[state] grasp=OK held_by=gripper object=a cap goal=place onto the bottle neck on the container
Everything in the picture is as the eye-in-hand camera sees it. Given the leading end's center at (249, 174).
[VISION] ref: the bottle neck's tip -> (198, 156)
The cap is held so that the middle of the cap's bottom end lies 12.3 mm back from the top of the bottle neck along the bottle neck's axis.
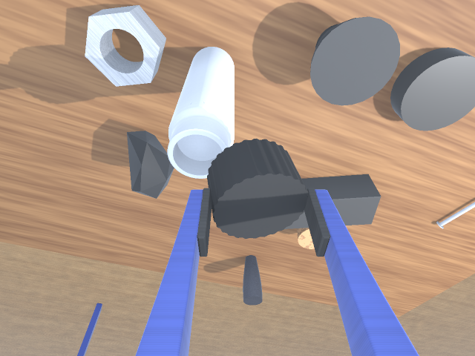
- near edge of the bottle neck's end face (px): (197, 130)
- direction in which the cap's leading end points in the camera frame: [-0.18, -0.68, 0.72]
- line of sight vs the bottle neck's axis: 36.8°
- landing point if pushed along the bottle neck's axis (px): (248, 154)
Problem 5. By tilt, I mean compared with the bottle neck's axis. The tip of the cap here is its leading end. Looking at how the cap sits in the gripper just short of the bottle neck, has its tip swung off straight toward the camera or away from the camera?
Its tip has swung 2.3° toward the camera.
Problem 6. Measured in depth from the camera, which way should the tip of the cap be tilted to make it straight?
Away from the camera
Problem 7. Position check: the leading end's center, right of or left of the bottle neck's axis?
right
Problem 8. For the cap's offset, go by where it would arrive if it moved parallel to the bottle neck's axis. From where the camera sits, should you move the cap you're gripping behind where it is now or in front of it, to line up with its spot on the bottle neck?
Behind
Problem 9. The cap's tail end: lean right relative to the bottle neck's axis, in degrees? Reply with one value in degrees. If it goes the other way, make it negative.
10.4
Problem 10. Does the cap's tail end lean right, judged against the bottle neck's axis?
yes
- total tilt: 10.7°
